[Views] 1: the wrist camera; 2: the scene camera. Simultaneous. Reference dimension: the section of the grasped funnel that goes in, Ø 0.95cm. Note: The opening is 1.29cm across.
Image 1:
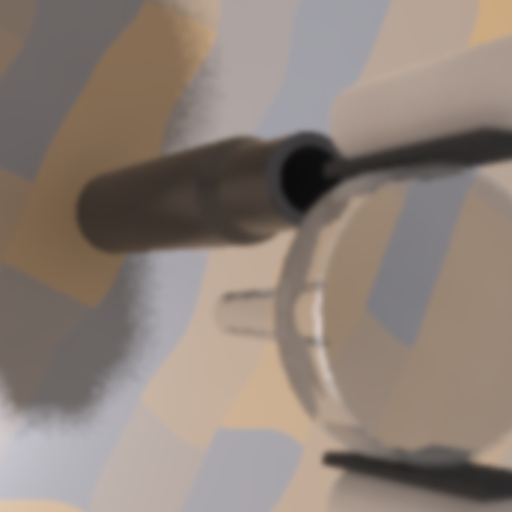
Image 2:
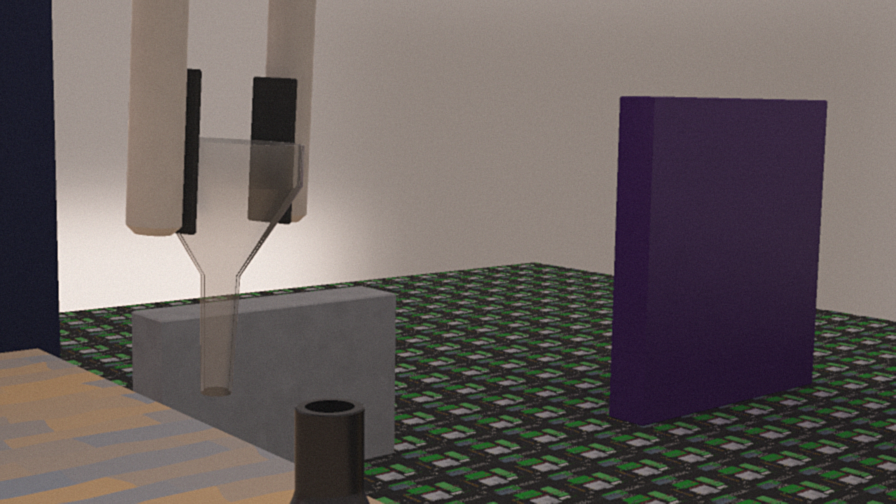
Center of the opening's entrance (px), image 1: [311, 179]
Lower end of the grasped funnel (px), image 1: [233, 313]
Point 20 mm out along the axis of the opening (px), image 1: [365, 170]
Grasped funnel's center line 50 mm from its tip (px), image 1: [395, 314]
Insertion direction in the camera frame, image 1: [-0.26, -0.01, 0.96]
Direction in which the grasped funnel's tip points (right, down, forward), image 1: [-0.30, 0.02, 0.95]
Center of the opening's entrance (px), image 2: [329, 406]
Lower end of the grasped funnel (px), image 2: [216, 392]
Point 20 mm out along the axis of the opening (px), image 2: [330, 329]
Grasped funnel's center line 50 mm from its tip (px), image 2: [223, 188]
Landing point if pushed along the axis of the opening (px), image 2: [216, 419]
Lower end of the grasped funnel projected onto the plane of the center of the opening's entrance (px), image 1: [218, 312]
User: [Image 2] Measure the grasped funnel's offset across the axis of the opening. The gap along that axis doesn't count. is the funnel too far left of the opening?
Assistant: yes
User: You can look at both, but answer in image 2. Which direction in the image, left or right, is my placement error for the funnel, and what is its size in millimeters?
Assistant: Left, 28.2 mm
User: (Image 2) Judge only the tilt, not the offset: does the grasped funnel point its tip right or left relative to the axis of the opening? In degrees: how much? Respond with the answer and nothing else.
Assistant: Left, 3°
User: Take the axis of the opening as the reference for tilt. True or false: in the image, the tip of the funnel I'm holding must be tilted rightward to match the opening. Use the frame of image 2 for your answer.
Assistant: True
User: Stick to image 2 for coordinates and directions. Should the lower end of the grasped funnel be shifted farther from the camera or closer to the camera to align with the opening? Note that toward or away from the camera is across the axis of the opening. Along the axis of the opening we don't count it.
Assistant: Farther
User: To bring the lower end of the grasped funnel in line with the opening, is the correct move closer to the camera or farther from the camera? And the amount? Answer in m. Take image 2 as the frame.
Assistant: Farther, 0.0103 m
